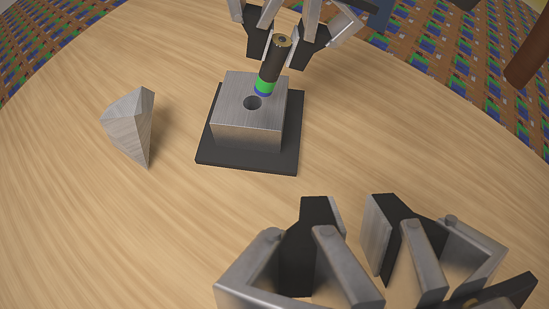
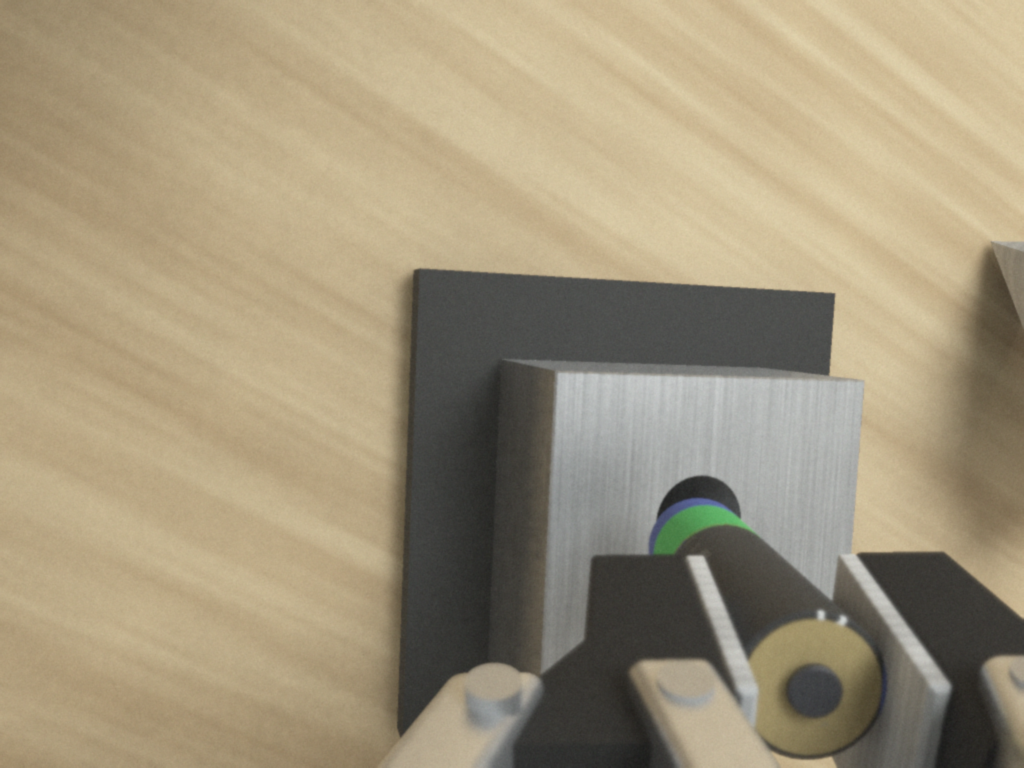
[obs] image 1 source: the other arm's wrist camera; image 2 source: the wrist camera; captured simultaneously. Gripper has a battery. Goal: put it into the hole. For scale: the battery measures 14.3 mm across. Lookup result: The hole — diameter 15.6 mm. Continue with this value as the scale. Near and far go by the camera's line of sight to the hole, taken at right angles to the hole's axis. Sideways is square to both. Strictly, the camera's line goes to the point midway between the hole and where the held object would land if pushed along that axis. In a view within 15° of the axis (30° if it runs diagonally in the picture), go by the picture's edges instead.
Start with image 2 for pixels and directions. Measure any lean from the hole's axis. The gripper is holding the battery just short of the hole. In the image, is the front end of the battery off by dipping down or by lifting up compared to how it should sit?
up

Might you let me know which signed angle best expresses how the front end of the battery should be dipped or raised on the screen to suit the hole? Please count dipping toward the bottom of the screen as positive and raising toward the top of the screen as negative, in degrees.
+6.9°

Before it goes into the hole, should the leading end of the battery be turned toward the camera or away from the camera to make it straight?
toward

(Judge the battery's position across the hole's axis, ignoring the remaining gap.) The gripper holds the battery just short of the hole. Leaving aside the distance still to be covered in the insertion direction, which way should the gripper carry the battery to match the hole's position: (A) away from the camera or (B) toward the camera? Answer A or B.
A
